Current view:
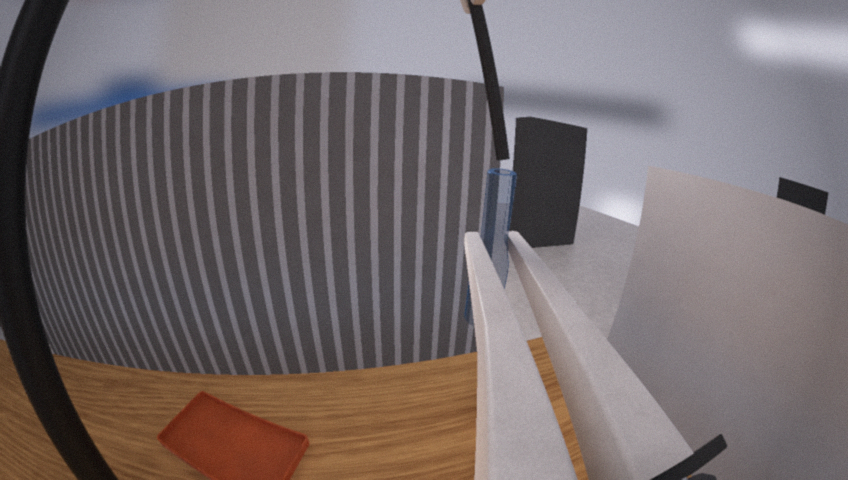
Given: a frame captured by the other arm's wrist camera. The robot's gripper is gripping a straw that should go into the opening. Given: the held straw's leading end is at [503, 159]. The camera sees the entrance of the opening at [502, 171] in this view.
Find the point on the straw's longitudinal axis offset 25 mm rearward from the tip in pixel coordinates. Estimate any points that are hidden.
[494, 102]
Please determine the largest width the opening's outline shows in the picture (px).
17
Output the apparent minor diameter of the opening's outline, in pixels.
4
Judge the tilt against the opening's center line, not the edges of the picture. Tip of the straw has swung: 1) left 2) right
2
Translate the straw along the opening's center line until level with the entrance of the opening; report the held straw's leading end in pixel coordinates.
[501, 171]
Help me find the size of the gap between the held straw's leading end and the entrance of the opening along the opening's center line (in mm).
5.3
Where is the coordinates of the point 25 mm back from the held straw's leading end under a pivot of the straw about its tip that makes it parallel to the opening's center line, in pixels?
[507, 102]
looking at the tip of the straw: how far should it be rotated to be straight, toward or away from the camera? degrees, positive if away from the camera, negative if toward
+4.4°
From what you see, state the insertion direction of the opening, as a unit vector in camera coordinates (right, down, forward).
[-0.02, 0.89, 0.46]
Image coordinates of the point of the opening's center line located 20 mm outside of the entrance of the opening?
[506, 126]
